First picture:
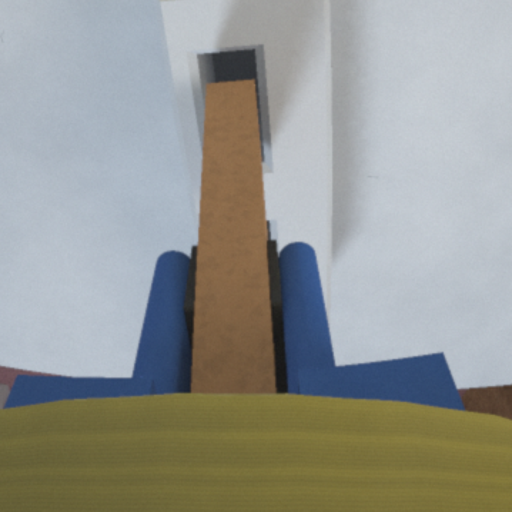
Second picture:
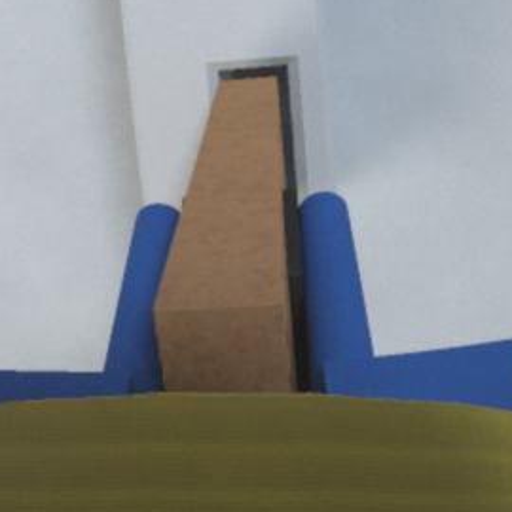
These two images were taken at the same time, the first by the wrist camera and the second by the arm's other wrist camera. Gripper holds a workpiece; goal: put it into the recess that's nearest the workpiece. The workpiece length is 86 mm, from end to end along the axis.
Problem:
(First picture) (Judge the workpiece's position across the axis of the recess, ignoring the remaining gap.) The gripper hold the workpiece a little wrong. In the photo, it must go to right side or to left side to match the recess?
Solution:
Left side

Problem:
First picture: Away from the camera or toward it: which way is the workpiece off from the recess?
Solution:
away

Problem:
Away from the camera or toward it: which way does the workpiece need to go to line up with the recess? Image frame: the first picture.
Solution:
toward

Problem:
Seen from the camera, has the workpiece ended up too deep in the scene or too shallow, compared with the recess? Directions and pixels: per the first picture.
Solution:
Too deep
